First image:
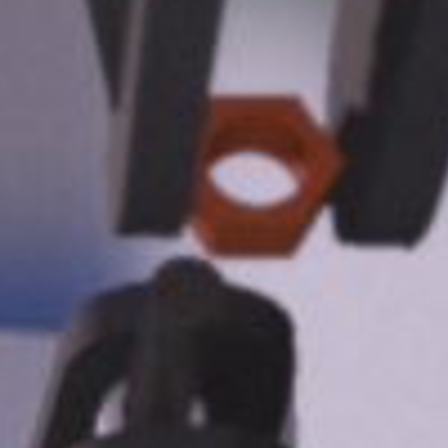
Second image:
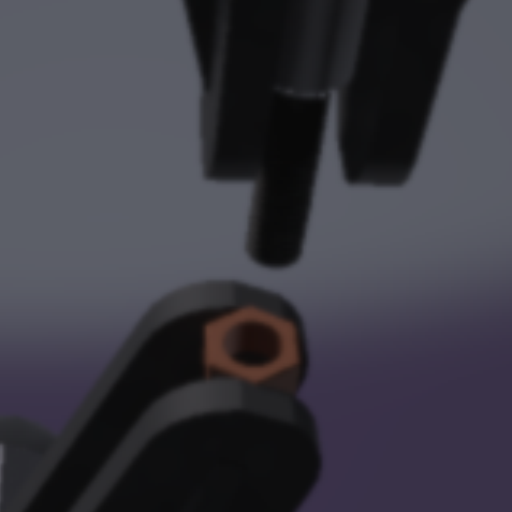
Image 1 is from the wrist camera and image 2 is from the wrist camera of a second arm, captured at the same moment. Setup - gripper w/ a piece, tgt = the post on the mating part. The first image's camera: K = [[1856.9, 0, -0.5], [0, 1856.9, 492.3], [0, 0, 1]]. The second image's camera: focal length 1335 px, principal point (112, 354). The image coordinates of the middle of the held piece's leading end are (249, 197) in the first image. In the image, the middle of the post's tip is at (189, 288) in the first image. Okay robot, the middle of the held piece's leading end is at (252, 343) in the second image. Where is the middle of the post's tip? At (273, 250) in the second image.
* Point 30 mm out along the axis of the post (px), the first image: (257, 36)
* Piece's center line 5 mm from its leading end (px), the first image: (257, 159)
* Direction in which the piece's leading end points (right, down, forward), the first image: [0.02, 0.34, 0.94]
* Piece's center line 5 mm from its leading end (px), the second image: (249, 373)
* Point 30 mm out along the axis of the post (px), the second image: (242, 438)
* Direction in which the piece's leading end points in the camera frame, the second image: [-0.02, -0.64, -0.77]
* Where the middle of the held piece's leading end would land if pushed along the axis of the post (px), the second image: (264, 267)
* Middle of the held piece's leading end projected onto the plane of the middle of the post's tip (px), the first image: (224, 277)

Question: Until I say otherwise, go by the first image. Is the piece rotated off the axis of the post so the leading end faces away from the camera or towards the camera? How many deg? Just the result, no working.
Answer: 4° away

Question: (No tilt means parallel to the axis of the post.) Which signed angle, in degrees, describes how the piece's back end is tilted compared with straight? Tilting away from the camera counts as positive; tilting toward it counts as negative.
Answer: -4°

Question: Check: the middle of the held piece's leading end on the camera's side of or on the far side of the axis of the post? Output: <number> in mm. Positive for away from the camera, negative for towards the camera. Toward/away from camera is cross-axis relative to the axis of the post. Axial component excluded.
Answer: 2

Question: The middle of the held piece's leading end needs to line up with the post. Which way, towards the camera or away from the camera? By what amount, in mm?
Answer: 2 mm towards

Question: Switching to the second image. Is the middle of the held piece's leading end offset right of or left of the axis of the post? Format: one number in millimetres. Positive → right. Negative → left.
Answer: -1
